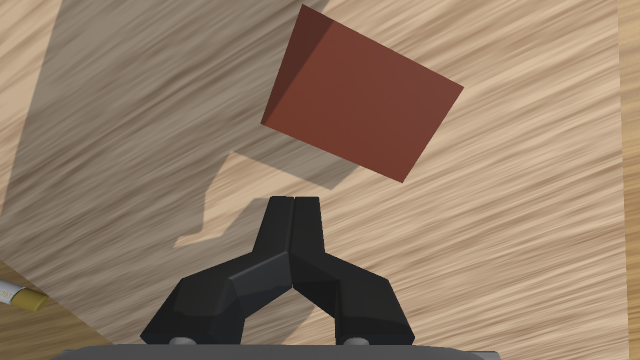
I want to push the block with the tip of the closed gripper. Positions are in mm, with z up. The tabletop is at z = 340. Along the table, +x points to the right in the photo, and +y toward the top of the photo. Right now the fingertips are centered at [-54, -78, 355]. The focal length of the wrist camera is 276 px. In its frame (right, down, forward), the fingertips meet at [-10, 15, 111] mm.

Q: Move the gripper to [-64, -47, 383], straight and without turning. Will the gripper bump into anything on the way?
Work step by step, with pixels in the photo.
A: Path of the gripper's tip: [295, 216] to [243, 175]
Height above the table: 15 mm to 43 mm
Nothing is in the way.
Answer: No.

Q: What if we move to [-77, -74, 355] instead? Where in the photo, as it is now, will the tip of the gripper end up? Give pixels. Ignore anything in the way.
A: [238, 207]

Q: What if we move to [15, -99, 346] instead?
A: [447, 244]
